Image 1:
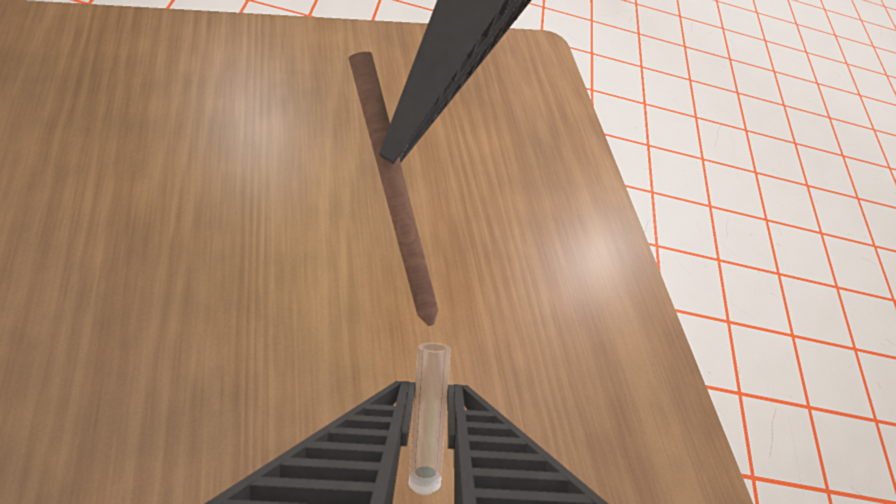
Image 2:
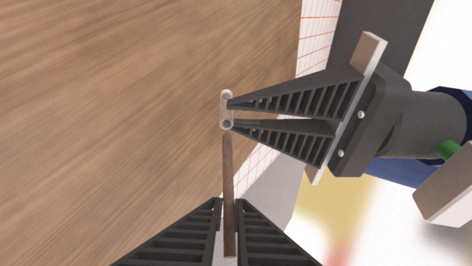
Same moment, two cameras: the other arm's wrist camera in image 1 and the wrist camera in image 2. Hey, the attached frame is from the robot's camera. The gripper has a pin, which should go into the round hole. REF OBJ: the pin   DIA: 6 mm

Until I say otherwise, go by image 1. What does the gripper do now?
Swing the pin's rear end 18° right and 3° to the far side, pivoting on its tip. Move the pin 1.3 mm right. Then guide it straight in.
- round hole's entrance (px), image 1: (434, 347)
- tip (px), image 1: (431, 324)
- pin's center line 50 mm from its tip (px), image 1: (383, 142)
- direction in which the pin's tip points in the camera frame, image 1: [0.24, 0.96, 0.15]
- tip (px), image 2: (226, 131)
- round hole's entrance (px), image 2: (226, 124)
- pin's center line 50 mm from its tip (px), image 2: (228, 210)
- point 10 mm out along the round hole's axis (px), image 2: (226, 133)
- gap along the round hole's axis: 6.4 mm
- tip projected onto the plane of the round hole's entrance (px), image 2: (226, 125)
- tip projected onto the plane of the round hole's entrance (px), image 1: (429, 347)
